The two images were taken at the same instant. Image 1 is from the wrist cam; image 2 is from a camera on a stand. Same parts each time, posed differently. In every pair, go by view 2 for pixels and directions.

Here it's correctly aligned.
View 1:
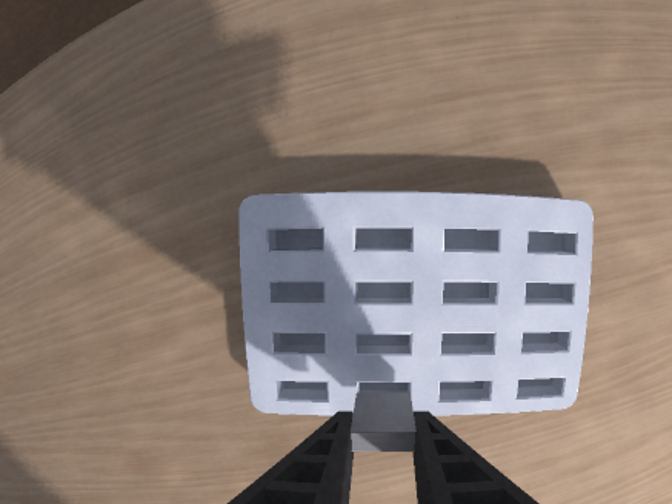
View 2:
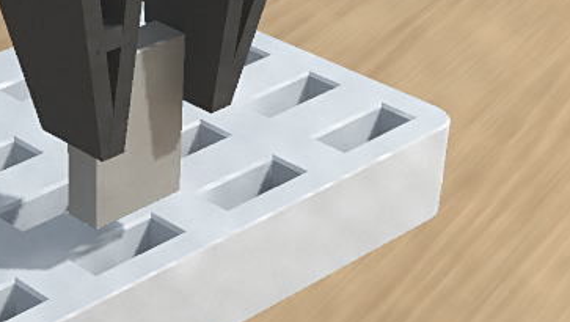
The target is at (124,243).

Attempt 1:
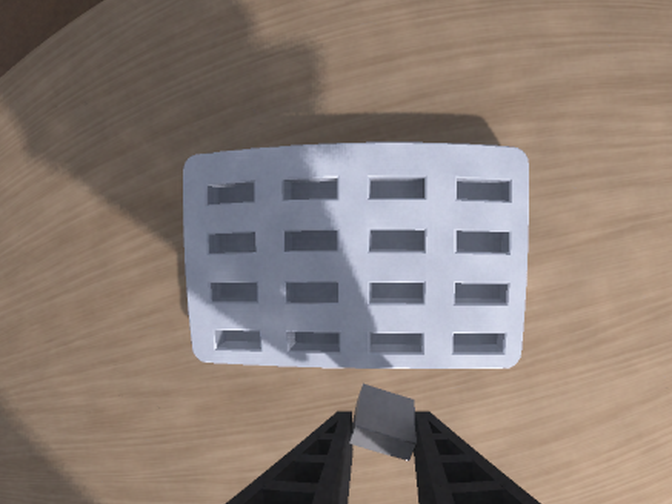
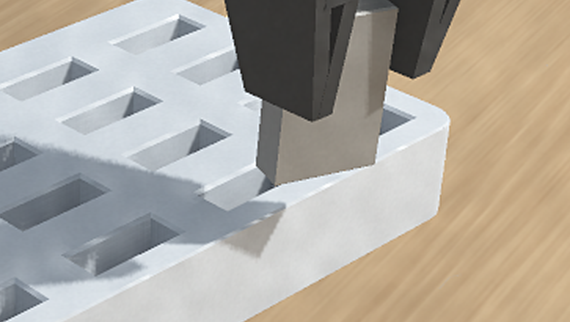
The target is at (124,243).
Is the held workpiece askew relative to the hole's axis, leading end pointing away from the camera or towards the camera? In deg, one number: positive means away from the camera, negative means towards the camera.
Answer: +2

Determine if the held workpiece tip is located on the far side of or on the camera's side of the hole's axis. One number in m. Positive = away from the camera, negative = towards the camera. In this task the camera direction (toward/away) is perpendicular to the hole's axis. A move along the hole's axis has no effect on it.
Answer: +0.008

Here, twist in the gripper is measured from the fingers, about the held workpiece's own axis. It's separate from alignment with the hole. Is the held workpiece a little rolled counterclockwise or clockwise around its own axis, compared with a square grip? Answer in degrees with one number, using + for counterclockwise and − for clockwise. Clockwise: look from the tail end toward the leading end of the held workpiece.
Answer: -19

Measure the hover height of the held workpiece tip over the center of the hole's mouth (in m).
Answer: 0.011 m

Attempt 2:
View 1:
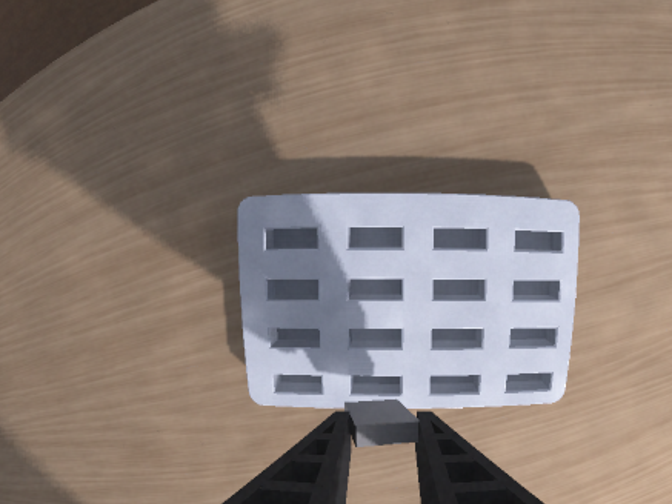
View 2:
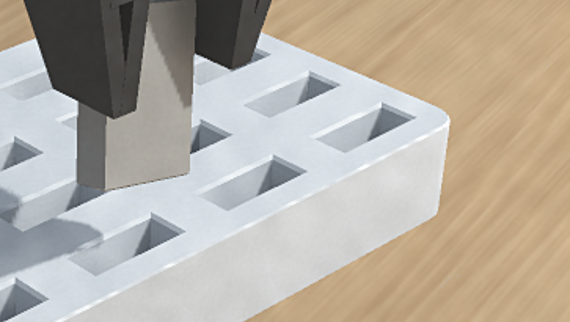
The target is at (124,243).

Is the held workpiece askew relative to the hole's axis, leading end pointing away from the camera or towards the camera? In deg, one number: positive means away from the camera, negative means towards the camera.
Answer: -16

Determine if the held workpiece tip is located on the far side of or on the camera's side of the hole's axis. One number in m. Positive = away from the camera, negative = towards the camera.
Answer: -0.003

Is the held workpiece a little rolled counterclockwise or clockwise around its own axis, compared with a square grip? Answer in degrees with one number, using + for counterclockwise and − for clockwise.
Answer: +1

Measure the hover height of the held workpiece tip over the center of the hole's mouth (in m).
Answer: 0.014 m

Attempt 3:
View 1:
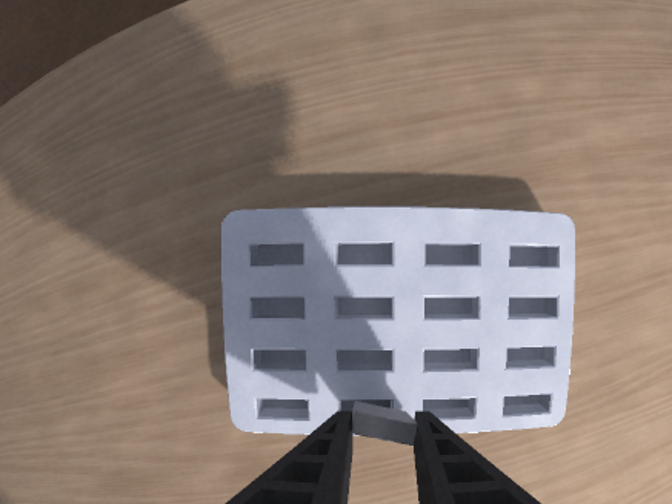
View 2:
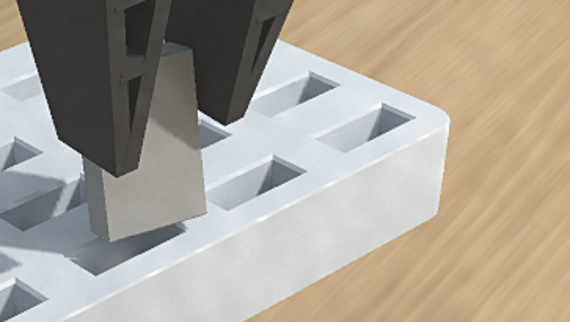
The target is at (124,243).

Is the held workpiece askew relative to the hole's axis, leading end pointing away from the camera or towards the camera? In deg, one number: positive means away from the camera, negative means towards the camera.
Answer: -12

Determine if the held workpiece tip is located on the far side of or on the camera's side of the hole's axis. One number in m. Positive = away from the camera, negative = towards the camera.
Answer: +0.003

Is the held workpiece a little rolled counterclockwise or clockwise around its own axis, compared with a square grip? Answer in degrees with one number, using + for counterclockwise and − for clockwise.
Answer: -12

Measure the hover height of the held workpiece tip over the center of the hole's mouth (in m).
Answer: 0.002 m

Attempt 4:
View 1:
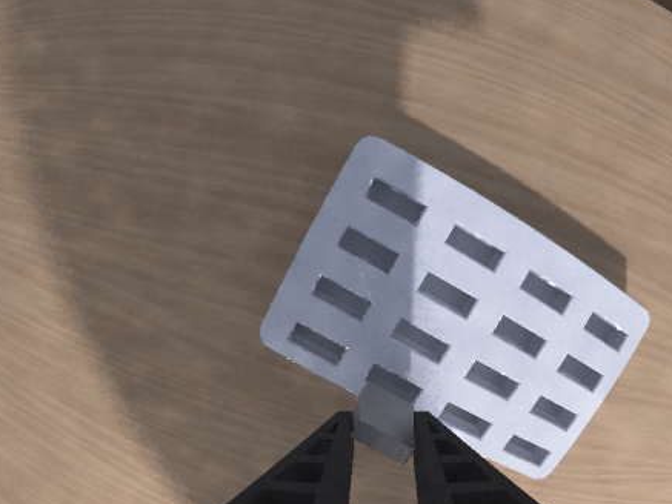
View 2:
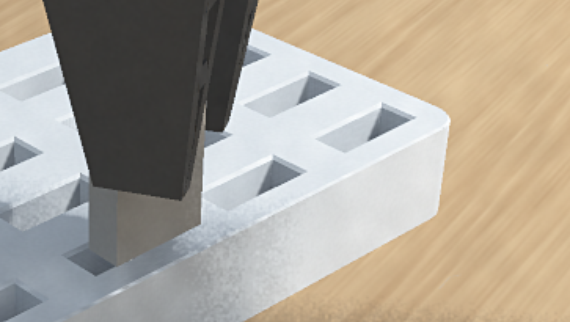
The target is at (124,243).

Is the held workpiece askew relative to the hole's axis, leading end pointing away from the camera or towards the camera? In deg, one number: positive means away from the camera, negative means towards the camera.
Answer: +2

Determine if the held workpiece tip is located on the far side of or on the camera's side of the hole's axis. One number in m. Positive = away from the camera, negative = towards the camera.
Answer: -0.004

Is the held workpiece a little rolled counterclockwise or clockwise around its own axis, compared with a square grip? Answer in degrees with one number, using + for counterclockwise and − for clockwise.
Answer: -30

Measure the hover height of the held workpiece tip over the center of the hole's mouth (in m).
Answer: 0.003 m
